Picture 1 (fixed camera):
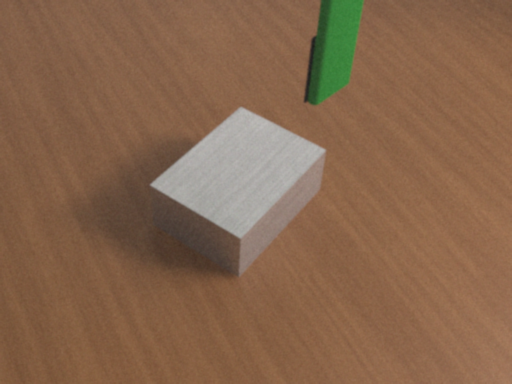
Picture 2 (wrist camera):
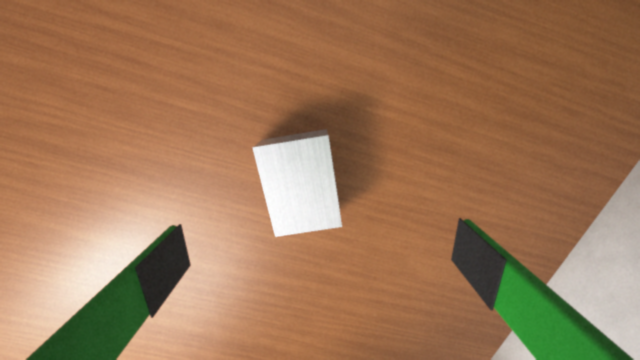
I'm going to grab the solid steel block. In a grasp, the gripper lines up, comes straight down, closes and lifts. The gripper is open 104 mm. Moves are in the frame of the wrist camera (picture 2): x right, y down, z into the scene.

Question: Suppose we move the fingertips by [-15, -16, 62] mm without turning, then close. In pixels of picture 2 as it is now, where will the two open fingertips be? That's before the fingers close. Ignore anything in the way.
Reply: [215, 193] and [379, 190]

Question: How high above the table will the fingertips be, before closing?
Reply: 29 mm

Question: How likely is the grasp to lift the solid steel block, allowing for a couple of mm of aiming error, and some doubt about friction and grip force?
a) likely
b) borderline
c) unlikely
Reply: c

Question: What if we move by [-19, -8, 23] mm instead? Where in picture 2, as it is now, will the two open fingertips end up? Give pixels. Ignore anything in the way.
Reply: [171, 216] and [388, 212]

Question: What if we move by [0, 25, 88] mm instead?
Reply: [249, 248] and [390, 245]

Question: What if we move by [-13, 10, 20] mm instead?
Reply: [180, 255] and [403, 251]

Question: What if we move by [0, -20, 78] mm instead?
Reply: [245, 187] and [395, 184]

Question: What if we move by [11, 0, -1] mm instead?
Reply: [212, 246] and [483, 241]

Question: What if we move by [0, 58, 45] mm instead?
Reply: [228, 327] and [411, 323]

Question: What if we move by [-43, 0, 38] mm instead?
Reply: [142, 226] and [336, 222]
